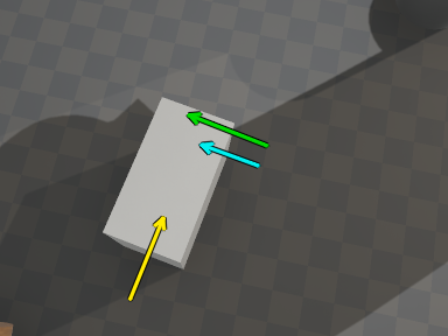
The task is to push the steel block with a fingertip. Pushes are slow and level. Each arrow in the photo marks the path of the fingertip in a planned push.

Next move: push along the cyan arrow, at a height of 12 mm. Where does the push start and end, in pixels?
From (257, 165) to (201, 145)

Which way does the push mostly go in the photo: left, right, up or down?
left

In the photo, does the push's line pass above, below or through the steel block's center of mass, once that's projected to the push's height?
Above it

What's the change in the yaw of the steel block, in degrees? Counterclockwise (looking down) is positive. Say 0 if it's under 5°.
33
